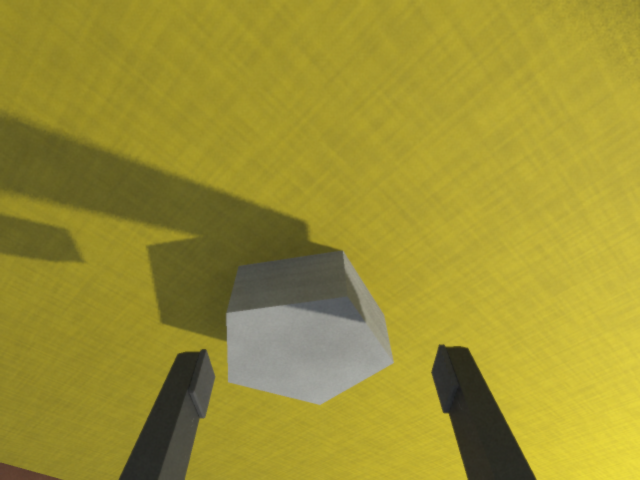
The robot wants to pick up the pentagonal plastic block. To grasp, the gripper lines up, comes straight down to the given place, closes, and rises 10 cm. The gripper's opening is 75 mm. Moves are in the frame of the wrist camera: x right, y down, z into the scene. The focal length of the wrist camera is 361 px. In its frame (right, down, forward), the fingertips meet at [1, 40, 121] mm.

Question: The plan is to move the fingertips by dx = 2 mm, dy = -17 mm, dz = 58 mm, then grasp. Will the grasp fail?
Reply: Yes.

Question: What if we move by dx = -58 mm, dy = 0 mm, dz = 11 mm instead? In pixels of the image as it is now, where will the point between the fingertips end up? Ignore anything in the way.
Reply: [165, 350]

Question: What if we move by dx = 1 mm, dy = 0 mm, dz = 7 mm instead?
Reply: [325, 354]

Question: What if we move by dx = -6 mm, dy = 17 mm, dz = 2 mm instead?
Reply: [305, 408]
